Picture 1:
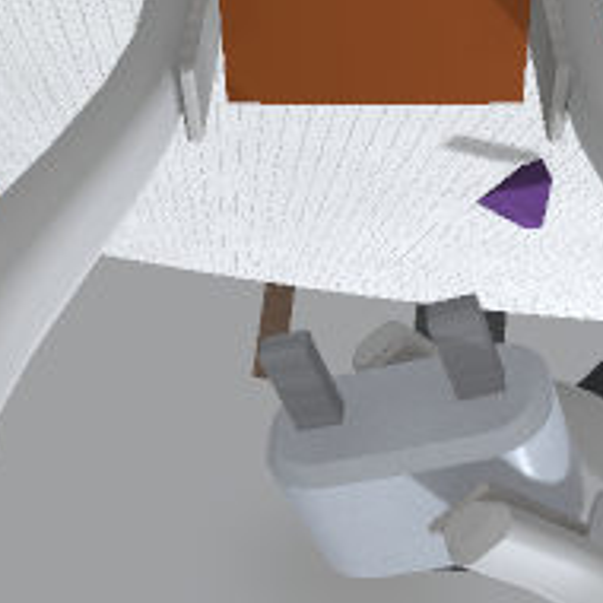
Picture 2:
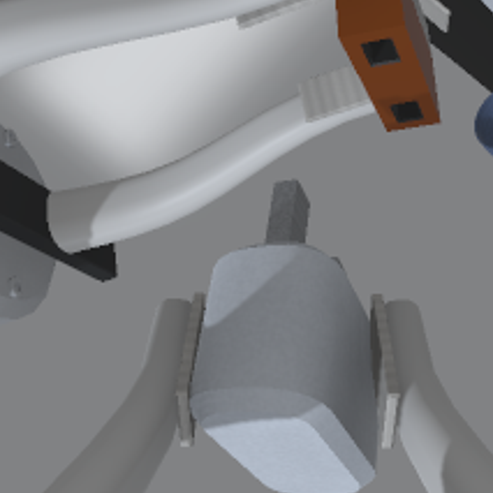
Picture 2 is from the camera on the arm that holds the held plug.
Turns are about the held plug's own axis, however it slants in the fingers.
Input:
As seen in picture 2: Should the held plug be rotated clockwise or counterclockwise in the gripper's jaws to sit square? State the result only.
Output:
Clockwise
